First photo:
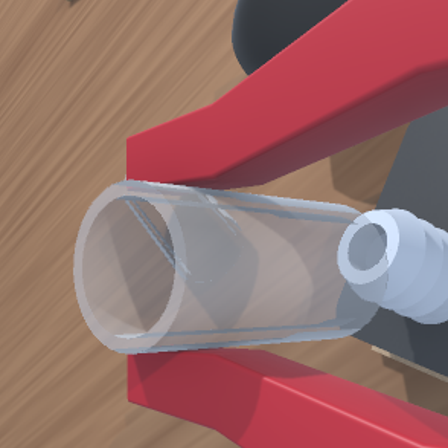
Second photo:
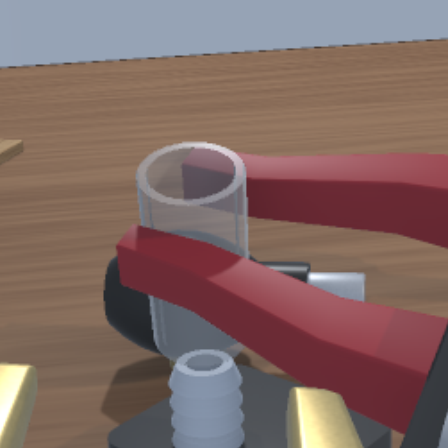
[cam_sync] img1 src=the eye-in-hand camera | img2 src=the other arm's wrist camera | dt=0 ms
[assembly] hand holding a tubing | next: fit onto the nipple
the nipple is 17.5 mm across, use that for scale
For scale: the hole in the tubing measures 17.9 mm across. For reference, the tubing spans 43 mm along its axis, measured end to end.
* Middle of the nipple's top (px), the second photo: (204, 362)
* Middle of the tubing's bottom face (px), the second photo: (202, 332)
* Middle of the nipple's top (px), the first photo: (367, 246)
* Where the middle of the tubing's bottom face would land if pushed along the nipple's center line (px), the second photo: (205, 381)
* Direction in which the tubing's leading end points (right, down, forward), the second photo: [0.03, 0.78, 0.62]

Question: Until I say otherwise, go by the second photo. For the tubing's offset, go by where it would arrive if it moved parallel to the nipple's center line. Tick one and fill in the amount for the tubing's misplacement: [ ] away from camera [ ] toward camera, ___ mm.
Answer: Toward camera, 9 mm

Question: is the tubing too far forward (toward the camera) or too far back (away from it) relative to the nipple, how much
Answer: too far forward, 9 mm
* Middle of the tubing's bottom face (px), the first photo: (330, 271)

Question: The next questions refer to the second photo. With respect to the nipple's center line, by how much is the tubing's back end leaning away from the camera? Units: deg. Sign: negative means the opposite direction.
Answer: -18
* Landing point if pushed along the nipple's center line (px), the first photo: (378, 292)

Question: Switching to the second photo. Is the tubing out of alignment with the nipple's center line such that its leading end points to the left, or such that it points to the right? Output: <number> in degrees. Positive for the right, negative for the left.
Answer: 1
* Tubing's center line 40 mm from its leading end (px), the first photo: (145, 267)
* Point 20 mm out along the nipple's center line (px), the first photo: (287, 209)

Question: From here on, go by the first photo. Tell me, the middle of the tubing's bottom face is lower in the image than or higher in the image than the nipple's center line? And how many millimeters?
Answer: Lower, 6 mm

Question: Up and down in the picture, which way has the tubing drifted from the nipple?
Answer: Down

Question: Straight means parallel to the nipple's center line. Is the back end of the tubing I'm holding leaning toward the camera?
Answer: Yes.
